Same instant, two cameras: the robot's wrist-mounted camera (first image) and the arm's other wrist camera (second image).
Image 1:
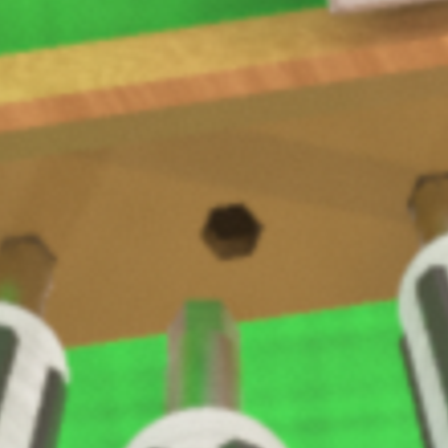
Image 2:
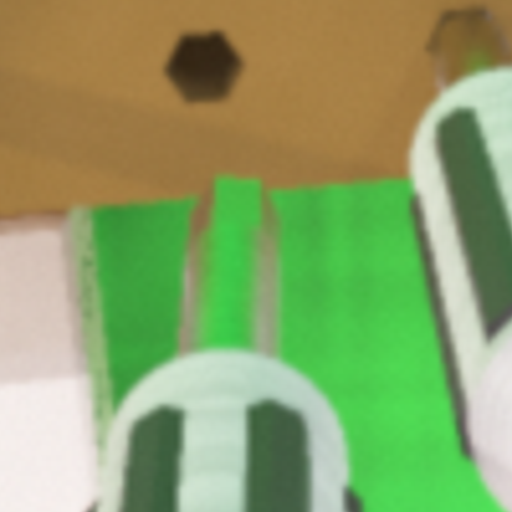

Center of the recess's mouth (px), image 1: [231, 231]
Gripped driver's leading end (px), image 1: [203, 328]
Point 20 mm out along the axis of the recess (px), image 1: [232, 294]
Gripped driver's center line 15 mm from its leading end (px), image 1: [204, 384]
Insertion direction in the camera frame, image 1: [-0.03, -0.18, 0.98]
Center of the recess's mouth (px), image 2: [204, 67]
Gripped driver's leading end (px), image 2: [235, 213]
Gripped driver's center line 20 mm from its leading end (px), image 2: [231, 326]
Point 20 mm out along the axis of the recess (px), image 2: [201, 138]
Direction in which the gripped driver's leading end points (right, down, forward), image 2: [-0.01, -0.21, 0.98]
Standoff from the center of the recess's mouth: 33.2 mm
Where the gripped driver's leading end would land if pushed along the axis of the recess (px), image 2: [234, 84]
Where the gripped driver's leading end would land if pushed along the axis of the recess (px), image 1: [206, 220]
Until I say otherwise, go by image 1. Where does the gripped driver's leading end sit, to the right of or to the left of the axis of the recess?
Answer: Left
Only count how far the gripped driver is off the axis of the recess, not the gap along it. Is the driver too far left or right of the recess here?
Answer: left
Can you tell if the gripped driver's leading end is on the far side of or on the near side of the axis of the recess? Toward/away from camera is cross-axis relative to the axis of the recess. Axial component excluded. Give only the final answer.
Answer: Near side
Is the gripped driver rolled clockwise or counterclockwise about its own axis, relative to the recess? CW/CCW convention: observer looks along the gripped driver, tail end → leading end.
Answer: Clockwise
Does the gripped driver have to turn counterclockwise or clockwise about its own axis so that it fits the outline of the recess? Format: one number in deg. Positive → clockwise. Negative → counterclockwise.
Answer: -9.4
